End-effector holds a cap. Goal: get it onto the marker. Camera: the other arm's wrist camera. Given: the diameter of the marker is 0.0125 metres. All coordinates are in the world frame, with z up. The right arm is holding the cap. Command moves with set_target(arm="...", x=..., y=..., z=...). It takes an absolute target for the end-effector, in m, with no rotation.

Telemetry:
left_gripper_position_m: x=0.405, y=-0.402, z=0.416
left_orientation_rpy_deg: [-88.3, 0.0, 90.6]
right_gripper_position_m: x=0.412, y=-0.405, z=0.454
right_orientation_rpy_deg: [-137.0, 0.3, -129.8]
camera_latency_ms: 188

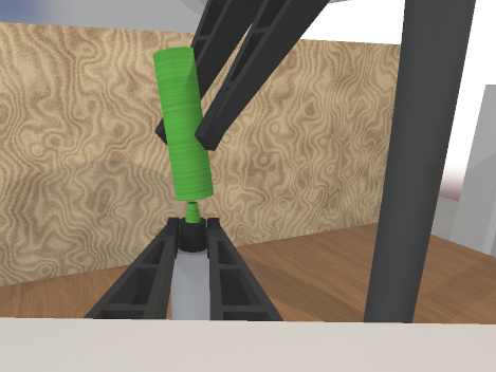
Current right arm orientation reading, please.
[-137.0, 0.3, -129.8]
